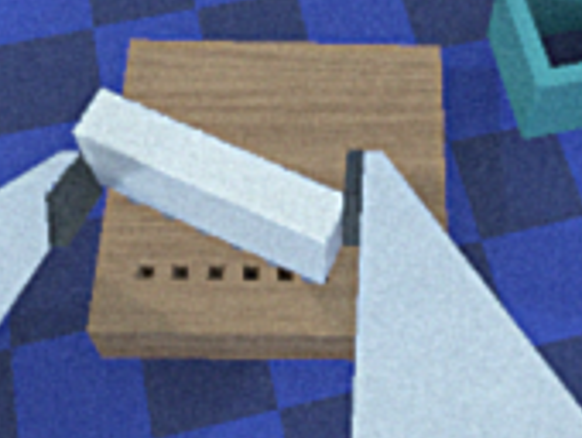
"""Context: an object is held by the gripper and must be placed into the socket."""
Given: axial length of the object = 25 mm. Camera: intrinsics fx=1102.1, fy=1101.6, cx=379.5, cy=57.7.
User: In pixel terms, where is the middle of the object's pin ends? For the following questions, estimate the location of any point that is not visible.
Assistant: [222, 237]
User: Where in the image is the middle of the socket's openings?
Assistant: [232, 271]
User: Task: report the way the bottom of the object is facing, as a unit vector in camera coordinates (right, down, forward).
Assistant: [-0.07, 0.48, 0.87]
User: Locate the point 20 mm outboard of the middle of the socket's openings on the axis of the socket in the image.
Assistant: [221, 214]
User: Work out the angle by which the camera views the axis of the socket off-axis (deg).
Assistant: 22
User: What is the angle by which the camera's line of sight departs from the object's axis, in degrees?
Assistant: 20
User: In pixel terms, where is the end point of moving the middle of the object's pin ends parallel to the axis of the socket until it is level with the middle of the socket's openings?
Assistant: [232, 286]
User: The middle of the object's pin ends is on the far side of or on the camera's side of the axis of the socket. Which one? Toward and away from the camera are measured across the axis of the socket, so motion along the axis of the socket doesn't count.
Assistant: camera's side
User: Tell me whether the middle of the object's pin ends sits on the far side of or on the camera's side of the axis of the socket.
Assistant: camera's side
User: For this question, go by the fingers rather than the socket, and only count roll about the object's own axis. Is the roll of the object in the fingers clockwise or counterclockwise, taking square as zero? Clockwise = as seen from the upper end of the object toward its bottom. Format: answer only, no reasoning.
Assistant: clockwise
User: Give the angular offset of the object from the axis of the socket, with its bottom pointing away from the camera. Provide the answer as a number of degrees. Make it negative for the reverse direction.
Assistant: 4
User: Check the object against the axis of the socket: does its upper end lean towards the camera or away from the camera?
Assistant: towards
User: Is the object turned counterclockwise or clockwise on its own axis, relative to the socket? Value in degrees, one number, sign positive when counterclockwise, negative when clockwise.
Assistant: -23
